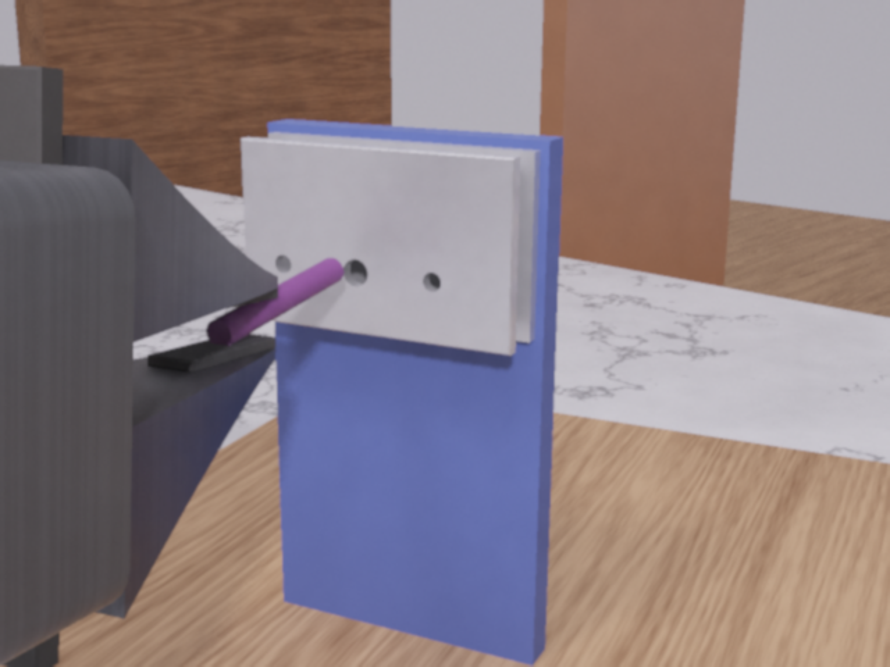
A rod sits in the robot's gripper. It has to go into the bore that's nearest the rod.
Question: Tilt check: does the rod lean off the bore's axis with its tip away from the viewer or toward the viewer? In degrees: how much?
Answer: Toward, 2°
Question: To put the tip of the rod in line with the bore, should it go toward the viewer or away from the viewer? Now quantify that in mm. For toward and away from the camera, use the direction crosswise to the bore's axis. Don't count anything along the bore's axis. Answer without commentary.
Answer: Away, 1 mm
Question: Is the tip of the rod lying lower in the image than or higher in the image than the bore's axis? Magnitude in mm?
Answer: Higher, 3 mm
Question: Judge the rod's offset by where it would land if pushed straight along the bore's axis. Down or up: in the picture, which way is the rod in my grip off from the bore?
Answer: up
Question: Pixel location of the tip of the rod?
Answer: (332,270)
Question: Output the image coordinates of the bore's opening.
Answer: (355,273)
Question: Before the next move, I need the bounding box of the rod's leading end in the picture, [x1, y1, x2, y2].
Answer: [321, 257, 343, 282]
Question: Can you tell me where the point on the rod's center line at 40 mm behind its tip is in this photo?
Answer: (238,322)
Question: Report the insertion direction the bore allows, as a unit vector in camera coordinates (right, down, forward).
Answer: [0.43, -0.25, 0.87]
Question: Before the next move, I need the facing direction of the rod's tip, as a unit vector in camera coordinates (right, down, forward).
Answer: [0.43, -0.33, 0.84]
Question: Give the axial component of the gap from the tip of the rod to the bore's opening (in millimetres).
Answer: 11 mm
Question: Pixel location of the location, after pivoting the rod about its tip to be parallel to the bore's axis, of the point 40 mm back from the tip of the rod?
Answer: (237,307)
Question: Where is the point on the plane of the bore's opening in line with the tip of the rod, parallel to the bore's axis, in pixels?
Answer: (355,261)
